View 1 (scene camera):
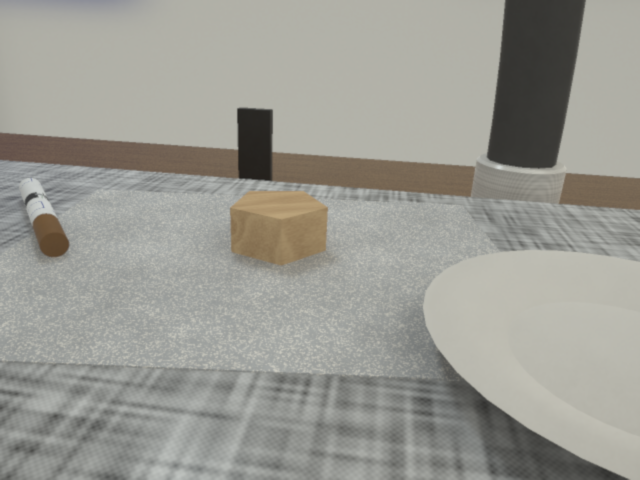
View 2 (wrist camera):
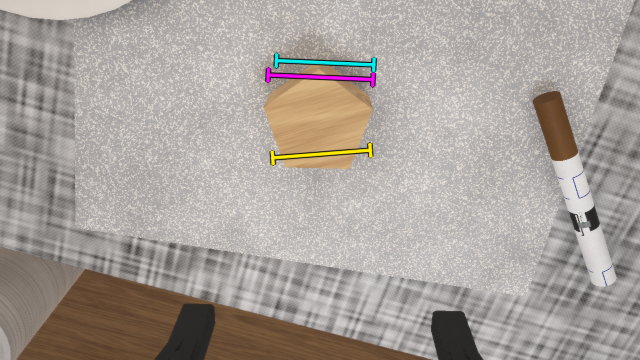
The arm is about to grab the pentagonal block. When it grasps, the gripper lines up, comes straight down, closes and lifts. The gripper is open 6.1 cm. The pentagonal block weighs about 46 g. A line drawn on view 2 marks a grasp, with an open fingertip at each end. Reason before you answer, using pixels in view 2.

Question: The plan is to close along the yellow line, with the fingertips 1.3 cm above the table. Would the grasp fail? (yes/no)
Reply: Open fingertips: (272, 157) and (370, 150)
Way in: clear.
The fingers overlap it by 1.7 cm from their tips.
Width at the pads: 4.1 cm
Once gripped, the pads press on it about 20° from head-on.
Weight: about 46 g
Center of mass: (318, 118), 2.5 cm horizontally from the middle of where it's gripped
The pads can hold that.
Answer: no
